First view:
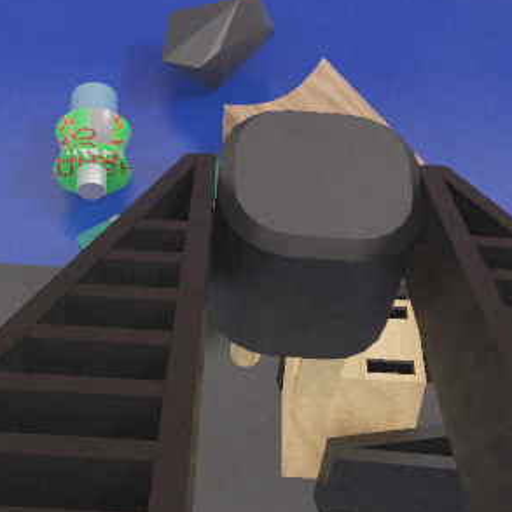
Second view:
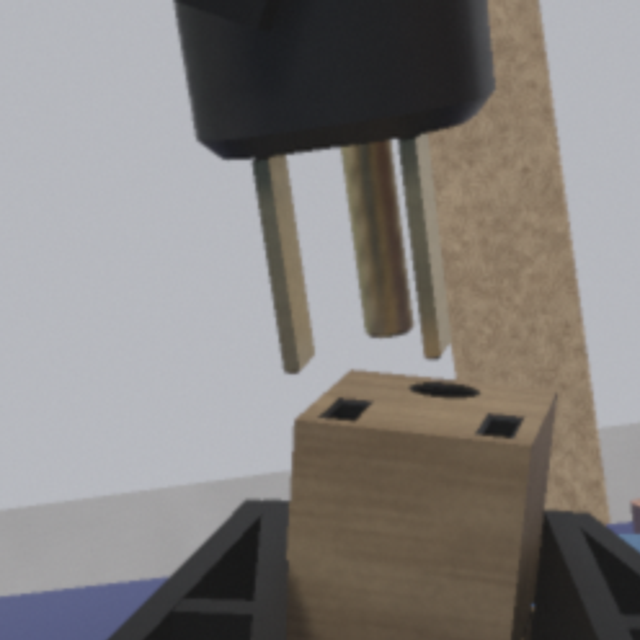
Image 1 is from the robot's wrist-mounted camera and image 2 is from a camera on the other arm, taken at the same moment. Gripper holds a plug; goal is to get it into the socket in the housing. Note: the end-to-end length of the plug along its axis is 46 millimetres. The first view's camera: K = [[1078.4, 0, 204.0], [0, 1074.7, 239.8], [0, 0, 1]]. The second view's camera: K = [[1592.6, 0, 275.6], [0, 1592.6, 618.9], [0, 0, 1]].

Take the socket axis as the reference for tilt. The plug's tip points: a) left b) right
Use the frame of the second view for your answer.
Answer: b
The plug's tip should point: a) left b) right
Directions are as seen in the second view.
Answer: a
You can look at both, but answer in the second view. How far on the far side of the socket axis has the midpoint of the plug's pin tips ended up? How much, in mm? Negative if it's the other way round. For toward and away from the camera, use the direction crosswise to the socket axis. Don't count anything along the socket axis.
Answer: 14
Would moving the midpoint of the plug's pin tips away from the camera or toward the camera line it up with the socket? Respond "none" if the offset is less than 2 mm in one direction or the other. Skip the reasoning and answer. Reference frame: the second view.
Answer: toward
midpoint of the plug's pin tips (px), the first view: (280, 358)
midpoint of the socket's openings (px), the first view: (357, 336)
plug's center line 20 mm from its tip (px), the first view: (296, 288)
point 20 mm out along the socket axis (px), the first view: (372, 248)
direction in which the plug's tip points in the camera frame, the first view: [-0.06, 0.60, 0.79]
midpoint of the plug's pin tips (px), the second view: (379, 347)
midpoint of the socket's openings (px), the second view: (433, 404)
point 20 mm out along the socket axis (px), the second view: (453, 158)
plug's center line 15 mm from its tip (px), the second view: (357, 182)
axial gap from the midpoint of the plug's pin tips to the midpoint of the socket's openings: 2 mm
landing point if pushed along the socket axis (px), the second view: (377, 366)
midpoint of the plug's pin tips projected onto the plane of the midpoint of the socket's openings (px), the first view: (279, 365)
